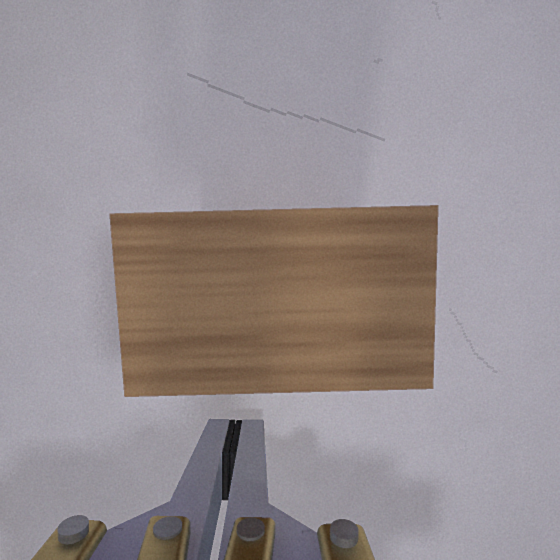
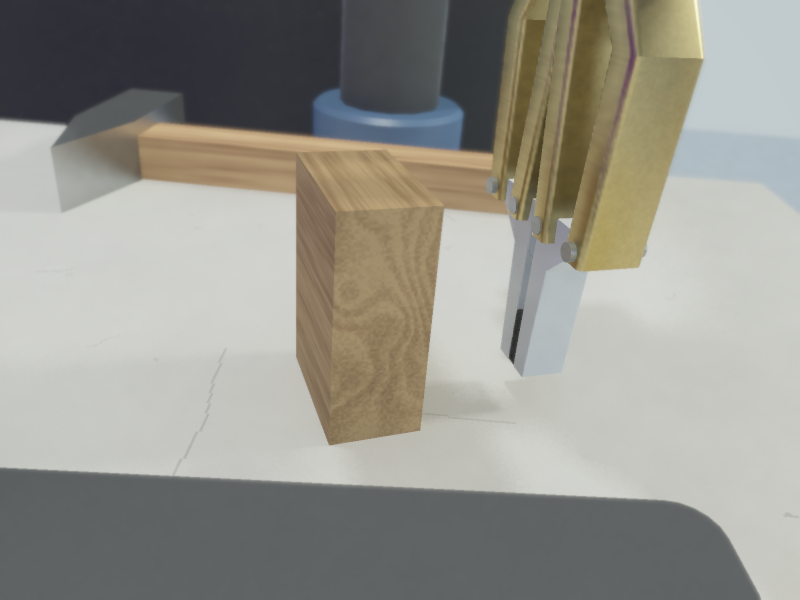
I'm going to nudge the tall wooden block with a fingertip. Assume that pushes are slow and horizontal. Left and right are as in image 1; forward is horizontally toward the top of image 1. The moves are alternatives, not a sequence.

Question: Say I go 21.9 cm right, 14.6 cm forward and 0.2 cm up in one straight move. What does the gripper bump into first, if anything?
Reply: The tall wooden block

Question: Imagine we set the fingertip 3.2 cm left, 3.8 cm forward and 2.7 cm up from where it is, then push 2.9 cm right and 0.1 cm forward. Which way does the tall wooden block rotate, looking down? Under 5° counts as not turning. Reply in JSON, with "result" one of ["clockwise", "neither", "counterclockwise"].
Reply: {"result": "counterclockwise"}
